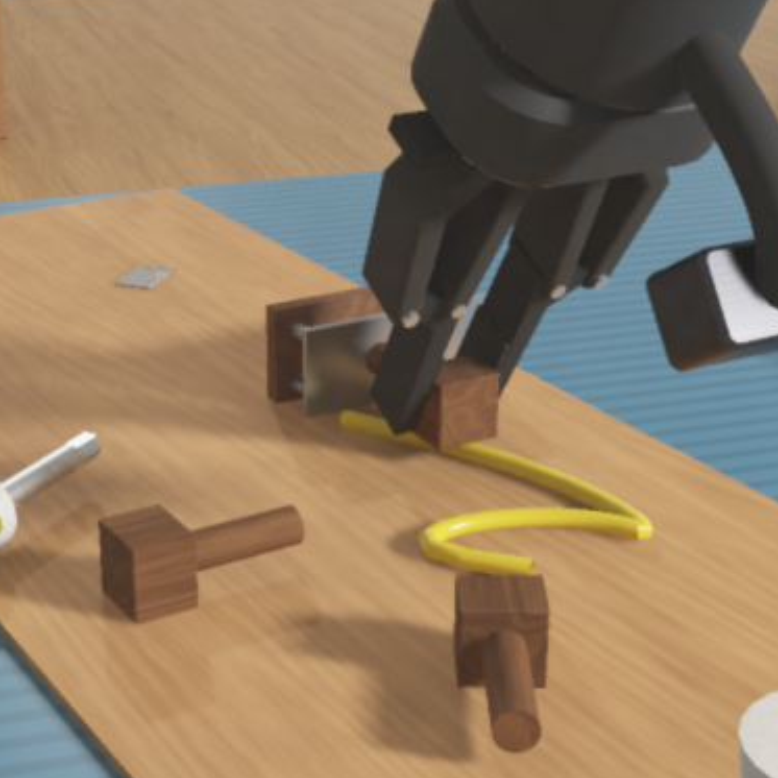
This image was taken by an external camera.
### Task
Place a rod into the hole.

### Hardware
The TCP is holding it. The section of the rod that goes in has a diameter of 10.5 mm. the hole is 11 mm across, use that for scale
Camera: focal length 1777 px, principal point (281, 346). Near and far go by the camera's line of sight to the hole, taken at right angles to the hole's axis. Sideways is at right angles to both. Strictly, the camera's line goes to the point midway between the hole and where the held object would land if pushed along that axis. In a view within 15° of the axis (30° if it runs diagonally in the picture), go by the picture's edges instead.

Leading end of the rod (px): (380, 357)
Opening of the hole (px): (380, 358)
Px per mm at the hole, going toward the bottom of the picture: 3.2
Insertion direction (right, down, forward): [-0.46, -0.31, 0.83]
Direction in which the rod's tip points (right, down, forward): [-0.46, -0.30, 0.83]
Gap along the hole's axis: 0.2 mm
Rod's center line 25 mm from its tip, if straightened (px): (422, 383)
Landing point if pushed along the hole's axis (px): (380, 357)
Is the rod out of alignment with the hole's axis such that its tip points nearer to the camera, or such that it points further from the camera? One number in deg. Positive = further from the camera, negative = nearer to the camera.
0
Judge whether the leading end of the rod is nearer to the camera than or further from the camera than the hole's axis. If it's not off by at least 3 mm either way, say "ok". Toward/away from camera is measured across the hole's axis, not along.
ok
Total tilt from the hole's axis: 0°
